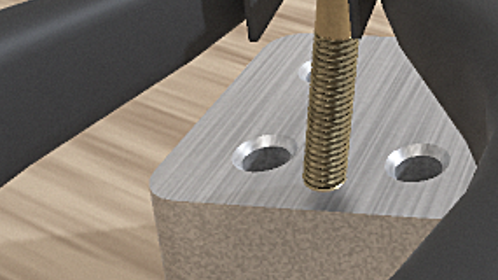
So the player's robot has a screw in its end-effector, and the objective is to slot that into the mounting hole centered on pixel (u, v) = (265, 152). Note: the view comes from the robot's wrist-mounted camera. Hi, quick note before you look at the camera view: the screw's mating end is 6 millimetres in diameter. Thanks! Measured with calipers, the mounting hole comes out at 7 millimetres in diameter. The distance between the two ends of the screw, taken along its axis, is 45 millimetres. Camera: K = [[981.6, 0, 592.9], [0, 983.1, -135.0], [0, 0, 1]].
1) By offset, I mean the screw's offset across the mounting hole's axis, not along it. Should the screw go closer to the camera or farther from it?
Farther

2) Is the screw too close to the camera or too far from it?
Too close

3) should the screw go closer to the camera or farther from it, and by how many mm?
farther from the camera, 12.6 mm

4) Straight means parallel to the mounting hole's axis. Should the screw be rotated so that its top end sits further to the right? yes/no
no

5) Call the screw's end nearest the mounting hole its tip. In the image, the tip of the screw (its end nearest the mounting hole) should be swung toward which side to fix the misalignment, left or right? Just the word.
right

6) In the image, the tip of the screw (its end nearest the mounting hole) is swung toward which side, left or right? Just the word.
left

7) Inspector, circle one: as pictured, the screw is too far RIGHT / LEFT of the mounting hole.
Right

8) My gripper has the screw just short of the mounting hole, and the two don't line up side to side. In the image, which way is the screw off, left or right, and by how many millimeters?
Right, 7.5 mm
